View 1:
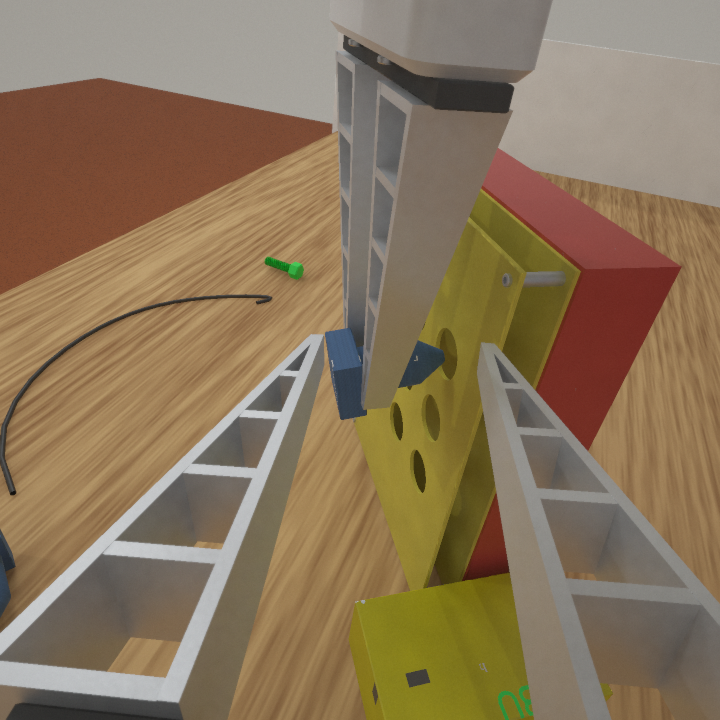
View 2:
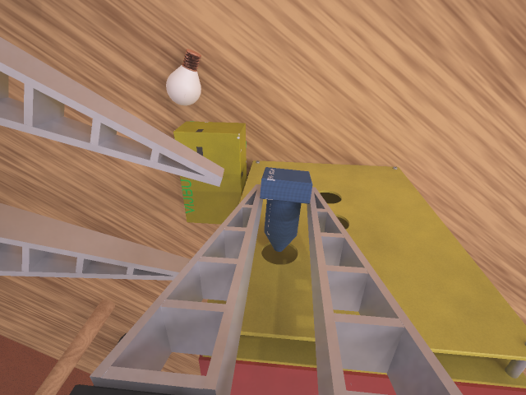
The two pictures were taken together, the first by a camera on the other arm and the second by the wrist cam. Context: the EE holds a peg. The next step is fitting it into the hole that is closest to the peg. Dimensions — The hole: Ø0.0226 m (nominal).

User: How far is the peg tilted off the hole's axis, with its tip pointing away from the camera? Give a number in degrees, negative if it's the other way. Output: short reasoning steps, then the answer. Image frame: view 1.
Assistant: If it were straight, the peg would be seen about 67° from end-on
It's seen about 76° from end-on
Its rear end leans 76 - 67 = 9° away from the camera, so its tip points towards the camera
So: -9
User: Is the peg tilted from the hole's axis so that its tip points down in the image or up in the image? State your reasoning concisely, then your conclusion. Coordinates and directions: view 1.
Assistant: Tip at (442, 356)
30 mm back along its center line: (373, 368)
If it were straight, that would be at (375, 360)
The difference has a component of 7.6 px down in the image
At about 2.41 px/mm, that's 7.6 / 2.41 = 3.2 mm
Its rear end leans asin(3.2 / 30) = 6° that way, so its tip points up in the image
So: up
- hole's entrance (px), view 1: (445, 354)
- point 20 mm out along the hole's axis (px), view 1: (401, 357)
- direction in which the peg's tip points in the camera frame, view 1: [0.98, -0.17, 0.10]
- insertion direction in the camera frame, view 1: [0.97, -0.07, 0.25]
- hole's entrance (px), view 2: (279, 252)
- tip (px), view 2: (278, 249)
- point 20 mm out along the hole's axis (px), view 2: (280, 225)
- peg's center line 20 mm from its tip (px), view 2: (281, 219)
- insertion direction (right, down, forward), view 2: [-0.01, 0.87, 0.49]
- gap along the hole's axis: 1.6 mm
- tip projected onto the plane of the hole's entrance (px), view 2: (278, 251)
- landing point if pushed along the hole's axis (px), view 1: (446, 355)
